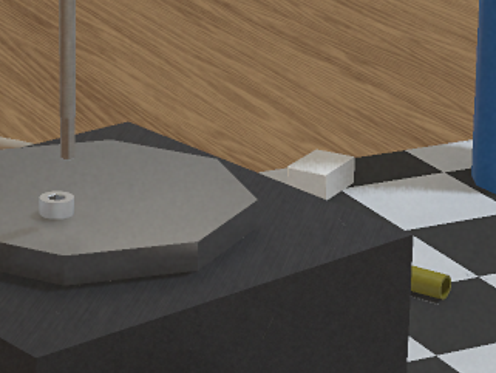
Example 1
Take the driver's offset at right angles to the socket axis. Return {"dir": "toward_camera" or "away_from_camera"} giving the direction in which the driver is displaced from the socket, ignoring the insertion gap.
{"dir": "toward_camera"}
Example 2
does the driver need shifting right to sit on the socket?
no
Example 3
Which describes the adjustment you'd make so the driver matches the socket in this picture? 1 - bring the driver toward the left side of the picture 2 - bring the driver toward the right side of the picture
1
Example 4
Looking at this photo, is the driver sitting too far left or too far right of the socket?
It's sitting too far right.
